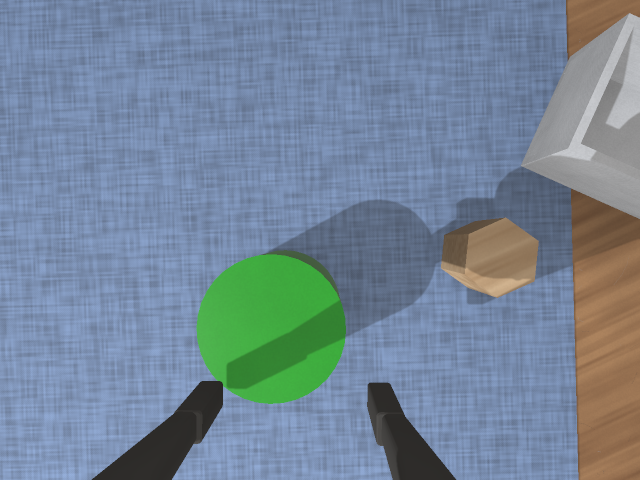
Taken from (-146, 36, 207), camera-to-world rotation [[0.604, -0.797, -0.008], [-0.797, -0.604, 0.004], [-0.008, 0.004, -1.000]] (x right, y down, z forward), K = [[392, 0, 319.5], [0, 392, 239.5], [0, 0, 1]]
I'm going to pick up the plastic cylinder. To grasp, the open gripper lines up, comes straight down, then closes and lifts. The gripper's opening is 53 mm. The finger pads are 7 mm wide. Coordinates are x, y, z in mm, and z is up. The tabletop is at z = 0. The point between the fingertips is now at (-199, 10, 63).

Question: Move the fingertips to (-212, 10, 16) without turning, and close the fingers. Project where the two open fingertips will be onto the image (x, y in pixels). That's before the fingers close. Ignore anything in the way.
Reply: (230, 378) and (339, 379)

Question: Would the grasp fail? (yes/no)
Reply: yes
